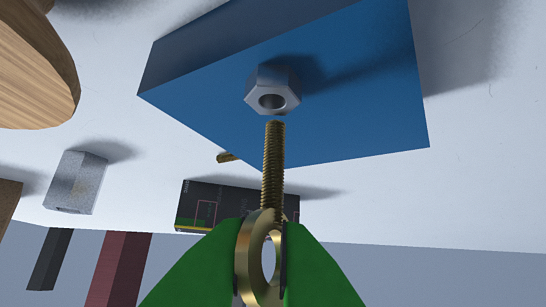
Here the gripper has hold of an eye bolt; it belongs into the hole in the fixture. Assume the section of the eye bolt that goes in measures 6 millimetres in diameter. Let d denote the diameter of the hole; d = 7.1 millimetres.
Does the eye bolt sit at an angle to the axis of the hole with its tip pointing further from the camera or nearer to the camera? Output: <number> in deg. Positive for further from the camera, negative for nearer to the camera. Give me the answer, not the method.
1
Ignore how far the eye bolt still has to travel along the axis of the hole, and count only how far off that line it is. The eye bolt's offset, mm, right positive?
1.4 mm
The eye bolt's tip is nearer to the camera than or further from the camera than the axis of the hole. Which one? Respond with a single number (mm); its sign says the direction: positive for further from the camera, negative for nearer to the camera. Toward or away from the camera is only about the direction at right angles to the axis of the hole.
8.6
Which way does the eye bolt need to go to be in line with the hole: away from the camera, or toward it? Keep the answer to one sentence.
It needs to go toward the camera.
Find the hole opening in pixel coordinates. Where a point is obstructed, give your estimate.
(272, 102)
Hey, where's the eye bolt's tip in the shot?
(275, 124)
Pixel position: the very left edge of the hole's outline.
(258, 101)
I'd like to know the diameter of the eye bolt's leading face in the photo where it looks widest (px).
20
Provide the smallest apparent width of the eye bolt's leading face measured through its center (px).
10
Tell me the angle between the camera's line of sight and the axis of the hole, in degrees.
55
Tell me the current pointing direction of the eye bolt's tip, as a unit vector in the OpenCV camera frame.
[0.05, -0.90, 0.43]
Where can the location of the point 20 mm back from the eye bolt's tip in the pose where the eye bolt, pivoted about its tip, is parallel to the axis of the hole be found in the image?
(271, 190)
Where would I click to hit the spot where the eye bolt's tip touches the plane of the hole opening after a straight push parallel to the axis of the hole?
(276, 119)
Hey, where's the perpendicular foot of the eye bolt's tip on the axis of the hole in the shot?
(271, 107)
